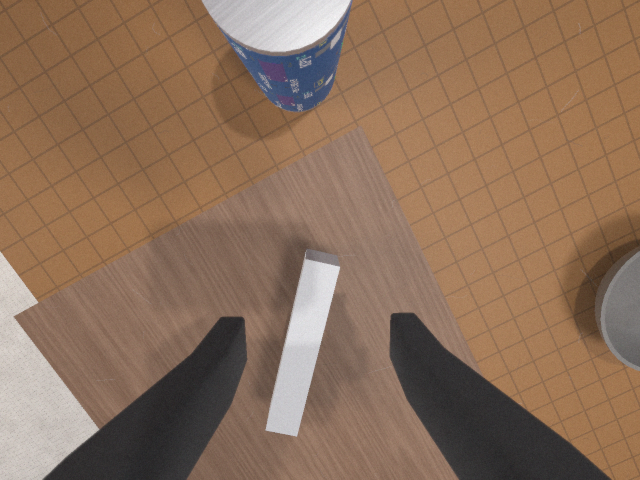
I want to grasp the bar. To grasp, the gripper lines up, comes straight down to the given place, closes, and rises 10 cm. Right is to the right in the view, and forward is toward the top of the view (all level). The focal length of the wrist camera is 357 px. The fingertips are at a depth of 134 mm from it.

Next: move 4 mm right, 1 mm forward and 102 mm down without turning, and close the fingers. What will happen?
The fingers miss it, and close on air.
